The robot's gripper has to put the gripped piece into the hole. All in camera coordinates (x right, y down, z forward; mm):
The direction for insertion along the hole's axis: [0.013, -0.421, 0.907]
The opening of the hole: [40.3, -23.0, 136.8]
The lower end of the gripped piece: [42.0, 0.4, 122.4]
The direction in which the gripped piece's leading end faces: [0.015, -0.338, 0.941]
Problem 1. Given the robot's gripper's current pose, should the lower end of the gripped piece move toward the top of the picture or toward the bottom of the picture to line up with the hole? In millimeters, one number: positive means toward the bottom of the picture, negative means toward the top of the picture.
-15.1
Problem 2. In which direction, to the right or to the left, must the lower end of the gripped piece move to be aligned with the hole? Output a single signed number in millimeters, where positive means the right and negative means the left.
-1.9
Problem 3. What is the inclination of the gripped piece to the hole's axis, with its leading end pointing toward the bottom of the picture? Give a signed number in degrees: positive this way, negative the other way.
5
